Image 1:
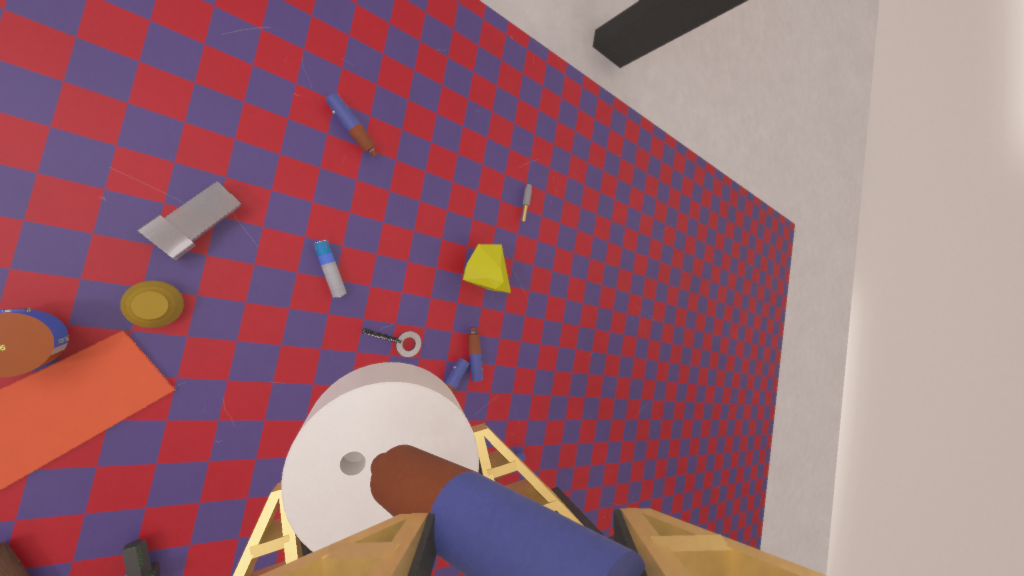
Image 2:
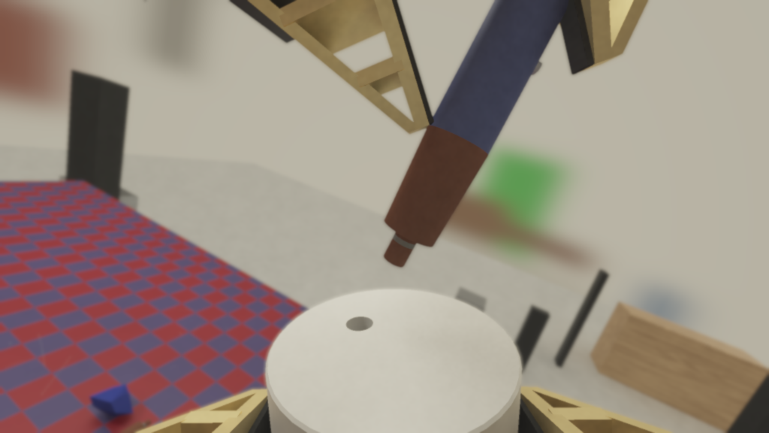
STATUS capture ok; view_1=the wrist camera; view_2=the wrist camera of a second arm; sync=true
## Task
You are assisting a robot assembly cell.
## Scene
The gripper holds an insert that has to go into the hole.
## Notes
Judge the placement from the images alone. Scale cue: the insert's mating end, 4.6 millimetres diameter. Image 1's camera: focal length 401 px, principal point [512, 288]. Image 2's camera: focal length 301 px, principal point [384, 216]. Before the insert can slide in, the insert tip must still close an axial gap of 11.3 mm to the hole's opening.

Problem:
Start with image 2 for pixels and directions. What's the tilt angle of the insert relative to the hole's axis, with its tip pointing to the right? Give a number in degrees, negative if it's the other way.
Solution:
-27
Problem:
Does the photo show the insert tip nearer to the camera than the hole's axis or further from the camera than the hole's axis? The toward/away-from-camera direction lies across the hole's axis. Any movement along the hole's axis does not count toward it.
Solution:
Further
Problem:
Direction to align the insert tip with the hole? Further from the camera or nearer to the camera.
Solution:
Nearer
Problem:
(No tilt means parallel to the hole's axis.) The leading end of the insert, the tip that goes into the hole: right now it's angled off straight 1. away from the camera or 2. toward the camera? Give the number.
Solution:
1
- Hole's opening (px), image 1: [352, 463]
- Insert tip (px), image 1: [381, 464]
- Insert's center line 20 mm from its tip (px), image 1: [441, 501]
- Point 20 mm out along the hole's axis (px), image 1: [342, 518]
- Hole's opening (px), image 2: [359, 323]
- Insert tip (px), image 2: [393, 261]
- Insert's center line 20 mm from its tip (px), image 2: [443, 167]
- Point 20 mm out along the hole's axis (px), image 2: [355, 221]
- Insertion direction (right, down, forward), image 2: [0.02, 0.98, 0.19]
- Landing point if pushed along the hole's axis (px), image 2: [394, 315]
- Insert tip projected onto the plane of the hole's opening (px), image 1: [382, 441]
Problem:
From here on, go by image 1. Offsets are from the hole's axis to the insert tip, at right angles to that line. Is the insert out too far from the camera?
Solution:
No
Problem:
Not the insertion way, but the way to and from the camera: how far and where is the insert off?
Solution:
4.9 mm too close to the camera
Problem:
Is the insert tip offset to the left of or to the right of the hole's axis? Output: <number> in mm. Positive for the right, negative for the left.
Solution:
5.5
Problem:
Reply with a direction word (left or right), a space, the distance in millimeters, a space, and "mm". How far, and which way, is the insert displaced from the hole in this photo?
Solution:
right 5.5 mm
